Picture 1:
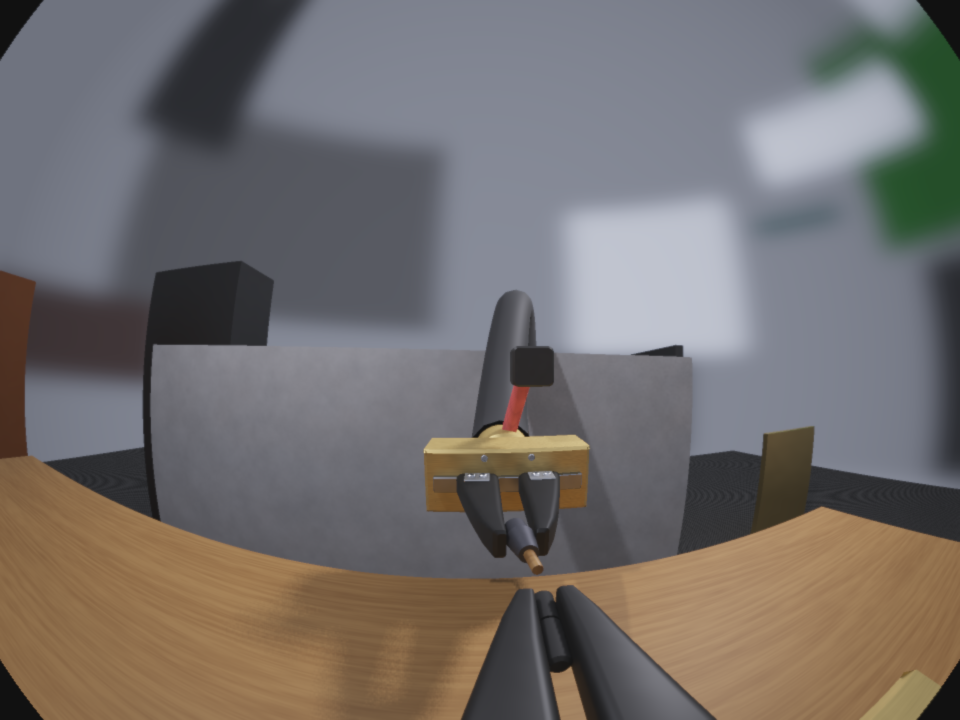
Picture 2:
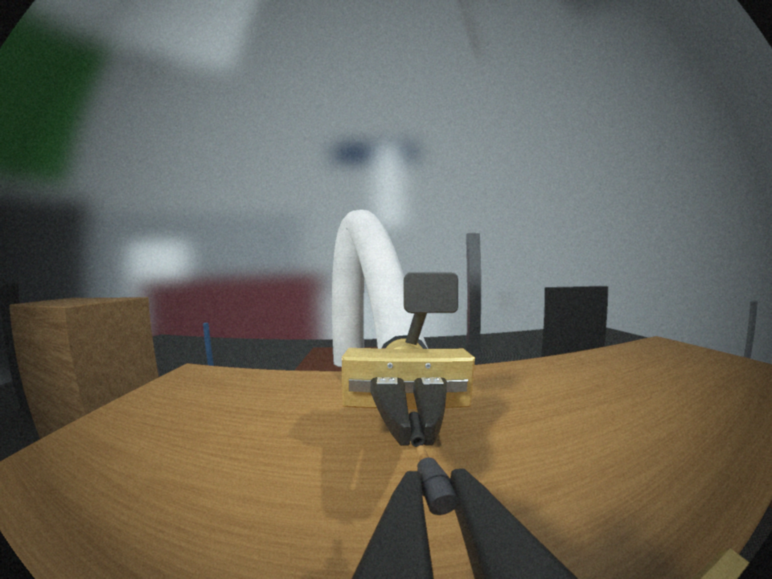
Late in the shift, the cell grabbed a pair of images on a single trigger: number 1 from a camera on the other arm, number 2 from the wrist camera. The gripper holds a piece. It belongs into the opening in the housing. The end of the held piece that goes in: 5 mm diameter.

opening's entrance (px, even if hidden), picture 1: [542, 598]
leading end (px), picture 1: [537, 570]
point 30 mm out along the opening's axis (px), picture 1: [532, 559]
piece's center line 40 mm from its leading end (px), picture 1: [516, 531]
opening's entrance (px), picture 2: [417, 441]
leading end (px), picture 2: [420, 449]
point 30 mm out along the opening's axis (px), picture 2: [423, 471]
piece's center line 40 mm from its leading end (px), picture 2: [441, 498]
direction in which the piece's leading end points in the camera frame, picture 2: [-0.11, -0.03, 0.99]
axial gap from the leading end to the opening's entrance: 14.7 mm
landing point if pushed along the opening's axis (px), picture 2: [417, 436]
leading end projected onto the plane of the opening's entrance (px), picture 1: [543, 590]
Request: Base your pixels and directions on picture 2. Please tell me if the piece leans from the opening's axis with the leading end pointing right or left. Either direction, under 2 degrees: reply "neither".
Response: left
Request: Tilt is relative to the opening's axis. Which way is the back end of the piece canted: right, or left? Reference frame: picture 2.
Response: It's canted right.
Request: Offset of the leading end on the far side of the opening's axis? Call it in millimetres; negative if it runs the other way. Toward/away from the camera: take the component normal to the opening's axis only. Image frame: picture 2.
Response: -3.8
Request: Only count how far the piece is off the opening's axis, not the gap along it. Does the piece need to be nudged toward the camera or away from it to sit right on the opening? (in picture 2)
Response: Away from it
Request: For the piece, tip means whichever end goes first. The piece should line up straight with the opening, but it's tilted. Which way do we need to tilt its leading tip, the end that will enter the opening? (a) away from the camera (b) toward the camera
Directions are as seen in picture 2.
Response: a
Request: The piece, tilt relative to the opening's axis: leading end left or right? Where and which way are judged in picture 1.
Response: right
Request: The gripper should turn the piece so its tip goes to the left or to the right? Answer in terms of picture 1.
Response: So the tip goes to the left.
